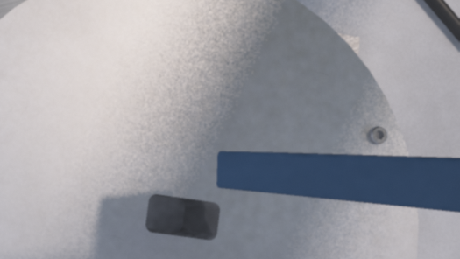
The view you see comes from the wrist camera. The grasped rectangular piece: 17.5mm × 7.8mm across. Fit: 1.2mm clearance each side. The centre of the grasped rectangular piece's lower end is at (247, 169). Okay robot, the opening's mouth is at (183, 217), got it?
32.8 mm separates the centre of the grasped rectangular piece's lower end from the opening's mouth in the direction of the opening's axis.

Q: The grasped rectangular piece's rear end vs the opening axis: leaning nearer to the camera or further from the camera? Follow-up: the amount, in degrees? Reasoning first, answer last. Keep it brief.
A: If it were straight, the grasped rectangular piece would be seen about 26° from end-on
It's seen about 48° from end-on
Its rear end leans 48 - 26 = 22° further from the camera, so its tip points nearer to the camera
Answer: further, 22°
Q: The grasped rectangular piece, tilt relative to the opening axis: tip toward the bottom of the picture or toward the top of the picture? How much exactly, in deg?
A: up, 2°
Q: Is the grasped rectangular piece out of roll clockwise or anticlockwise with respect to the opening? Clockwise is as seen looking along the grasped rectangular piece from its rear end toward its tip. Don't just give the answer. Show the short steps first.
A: Across its tip, its midline runs from (246, 187) to (247, 151)
Matched to the opening, that would run from (244, 187) to (249, 151)
So it's rolled about 8° anticlockwise
Answer: anticlockwise
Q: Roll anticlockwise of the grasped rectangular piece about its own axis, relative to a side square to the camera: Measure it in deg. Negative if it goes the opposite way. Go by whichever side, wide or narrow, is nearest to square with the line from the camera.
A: 3
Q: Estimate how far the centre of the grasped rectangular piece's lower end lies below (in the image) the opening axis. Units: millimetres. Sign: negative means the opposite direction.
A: -12.3
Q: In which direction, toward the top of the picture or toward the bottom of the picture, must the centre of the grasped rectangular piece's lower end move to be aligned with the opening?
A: down
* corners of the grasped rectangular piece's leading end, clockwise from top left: (217, 151), (275, 152), (274, 187), (216, 188)
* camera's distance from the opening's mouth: 17.1 cm
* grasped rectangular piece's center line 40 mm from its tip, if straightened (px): (369, 165)
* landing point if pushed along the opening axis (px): (190, 171)
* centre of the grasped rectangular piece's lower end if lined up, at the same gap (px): (238, 226)
